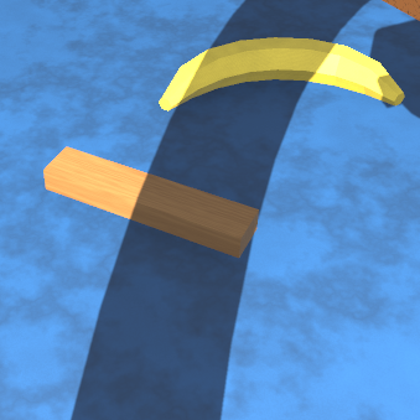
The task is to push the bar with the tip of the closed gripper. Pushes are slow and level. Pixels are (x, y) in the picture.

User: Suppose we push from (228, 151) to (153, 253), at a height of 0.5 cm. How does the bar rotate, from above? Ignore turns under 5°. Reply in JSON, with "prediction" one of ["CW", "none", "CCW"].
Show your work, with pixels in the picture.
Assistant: In the picture, it goes mostly down.
The center of mass is at (147, 198).
The push's line passes right of the center of mass.
Pushing down, right of the center of mass, turns it clockwise.
Answer: {"prediction": "CW"}
